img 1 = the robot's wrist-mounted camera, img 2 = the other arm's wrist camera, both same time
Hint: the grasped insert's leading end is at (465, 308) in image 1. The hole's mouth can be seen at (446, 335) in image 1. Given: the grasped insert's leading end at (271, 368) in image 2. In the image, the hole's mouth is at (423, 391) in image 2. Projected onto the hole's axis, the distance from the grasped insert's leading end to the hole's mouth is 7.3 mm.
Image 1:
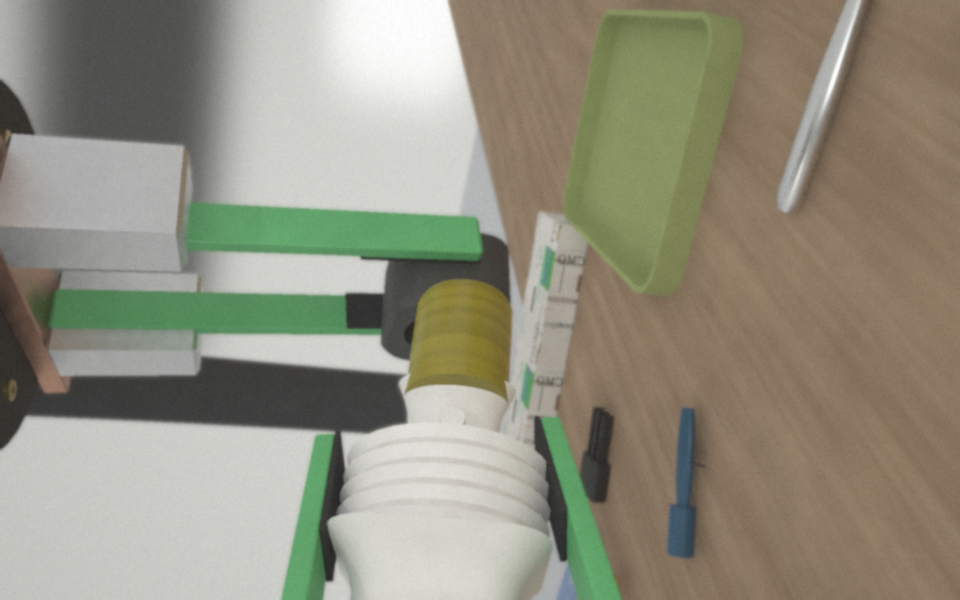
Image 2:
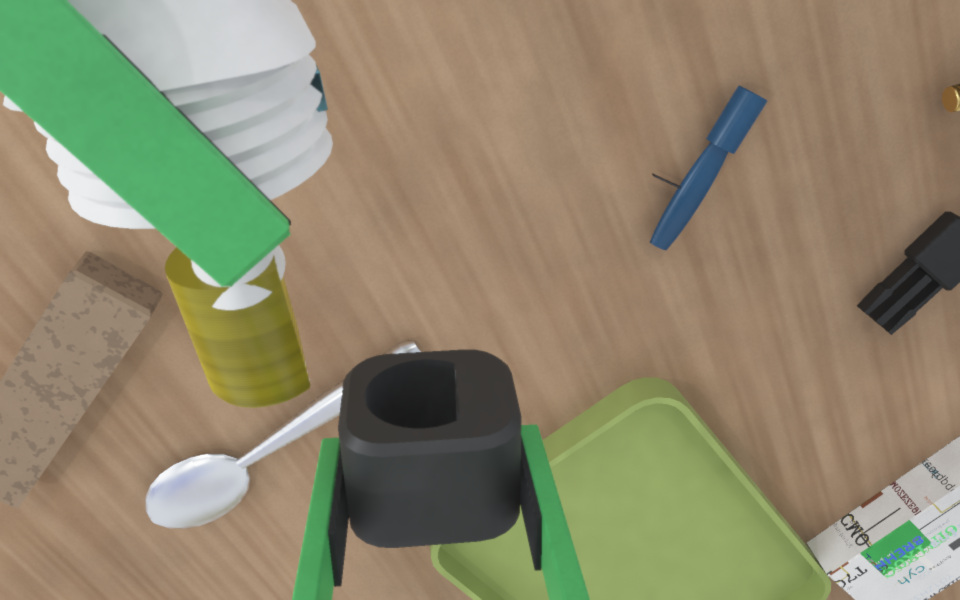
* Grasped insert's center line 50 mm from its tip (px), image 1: (442, 538)
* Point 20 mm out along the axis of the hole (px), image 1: (444, 411)
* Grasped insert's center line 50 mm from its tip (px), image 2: (176, 75)
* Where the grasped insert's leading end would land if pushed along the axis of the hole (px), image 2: (277, 403)
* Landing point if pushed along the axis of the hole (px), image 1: (465, 279)
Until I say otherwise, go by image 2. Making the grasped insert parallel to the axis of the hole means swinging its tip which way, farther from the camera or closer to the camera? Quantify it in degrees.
Closer, 5°
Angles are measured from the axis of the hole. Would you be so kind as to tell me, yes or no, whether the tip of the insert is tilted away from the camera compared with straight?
Yes
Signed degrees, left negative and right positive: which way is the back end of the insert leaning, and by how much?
-6°
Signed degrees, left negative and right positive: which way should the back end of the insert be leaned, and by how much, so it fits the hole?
+6°
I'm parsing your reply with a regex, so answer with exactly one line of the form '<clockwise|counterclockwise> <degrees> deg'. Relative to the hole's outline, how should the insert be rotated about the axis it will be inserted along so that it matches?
clockwise 12 deg
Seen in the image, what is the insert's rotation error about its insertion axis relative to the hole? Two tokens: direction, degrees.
anticlockwise 12
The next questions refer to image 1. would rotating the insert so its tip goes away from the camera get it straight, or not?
no
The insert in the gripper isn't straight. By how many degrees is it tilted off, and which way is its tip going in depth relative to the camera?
6°, tip away from the camera
